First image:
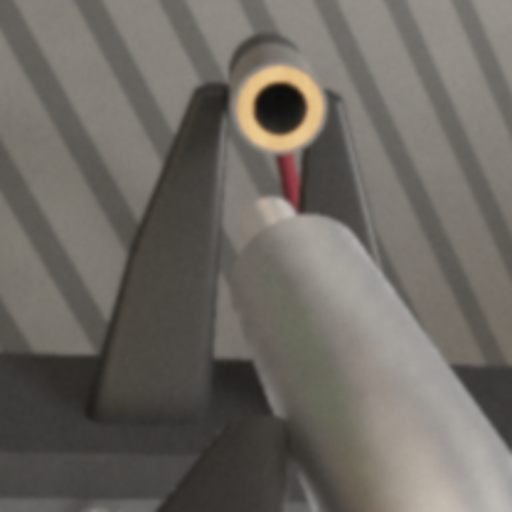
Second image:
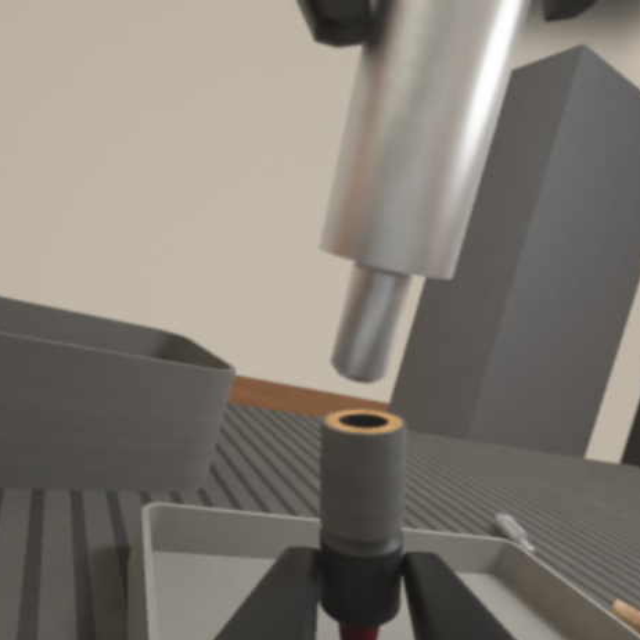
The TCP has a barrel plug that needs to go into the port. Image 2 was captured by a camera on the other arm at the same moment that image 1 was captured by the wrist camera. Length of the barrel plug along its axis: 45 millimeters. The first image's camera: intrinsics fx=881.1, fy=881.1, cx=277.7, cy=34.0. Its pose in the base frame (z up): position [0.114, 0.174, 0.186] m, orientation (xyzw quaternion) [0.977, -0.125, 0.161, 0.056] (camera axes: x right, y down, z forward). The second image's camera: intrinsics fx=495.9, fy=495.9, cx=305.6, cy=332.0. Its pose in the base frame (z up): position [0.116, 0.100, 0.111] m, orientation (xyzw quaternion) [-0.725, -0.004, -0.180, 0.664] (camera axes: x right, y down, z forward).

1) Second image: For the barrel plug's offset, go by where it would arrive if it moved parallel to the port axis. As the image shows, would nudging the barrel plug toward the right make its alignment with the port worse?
No
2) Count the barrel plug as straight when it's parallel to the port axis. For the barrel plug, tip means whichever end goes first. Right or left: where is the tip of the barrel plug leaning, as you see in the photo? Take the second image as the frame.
left
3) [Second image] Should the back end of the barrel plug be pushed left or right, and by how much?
Left, 12°
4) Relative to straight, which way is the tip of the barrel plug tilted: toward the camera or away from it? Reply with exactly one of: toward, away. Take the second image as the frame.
away
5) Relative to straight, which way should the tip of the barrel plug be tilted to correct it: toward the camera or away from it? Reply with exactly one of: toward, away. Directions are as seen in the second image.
toward
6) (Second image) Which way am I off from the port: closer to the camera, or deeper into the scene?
Closer to the camera.
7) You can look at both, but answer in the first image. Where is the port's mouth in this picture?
x=280, y=108
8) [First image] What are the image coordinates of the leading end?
x=265, y=219
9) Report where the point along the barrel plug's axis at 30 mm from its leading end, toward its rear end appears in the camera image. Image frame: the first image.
x=381, y=430
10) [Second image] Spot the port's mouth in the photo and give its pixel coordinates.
x=363, y=421
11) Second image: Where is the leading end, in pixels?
x=356, y=375
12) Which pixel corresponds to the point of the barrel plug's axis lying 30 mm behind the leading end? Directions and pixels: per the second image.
x=442, y=29
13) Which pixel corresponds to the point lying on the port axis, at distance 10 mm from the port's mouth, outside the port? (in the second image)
x=365, y=335
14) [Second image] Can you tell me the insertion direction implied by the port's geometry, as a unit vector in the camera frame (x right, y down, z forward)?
[-0.01, 0.99, 0.12]
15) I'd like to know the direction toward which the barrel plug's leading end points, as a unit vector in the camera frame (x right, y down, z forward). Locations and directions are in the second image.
[-0.20, 0.95, 0.25]
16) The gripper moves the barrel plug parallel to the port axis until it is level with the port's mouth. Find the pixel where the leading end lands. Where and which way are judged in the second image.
x=354, y=449
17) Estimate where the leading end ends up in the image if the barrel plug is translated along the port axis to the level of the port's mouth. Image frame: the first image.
x=261, y=195
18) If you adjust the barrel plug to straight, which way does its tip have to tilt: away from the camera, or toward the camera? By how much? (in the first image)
Away from the camera, 11 degrees
